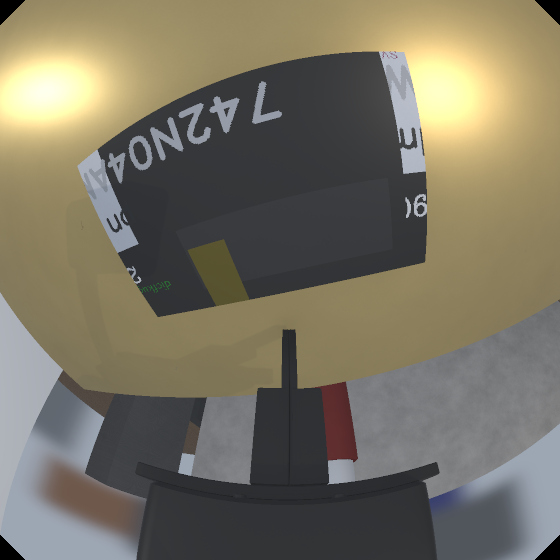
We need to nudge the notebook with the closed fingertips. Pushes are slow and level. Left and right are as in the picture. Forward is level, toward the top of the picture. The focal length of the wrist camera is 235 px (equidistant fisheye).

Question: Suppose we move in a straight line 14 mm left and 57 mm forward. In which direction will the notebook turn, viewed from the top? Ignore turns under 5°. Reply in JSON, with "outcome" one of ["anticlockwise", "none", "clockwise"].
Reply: {"outcome": "none"}

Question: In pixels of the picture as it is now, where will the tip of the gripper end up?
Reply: [261, 245]

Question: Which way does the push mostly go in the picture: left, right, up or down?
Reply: up
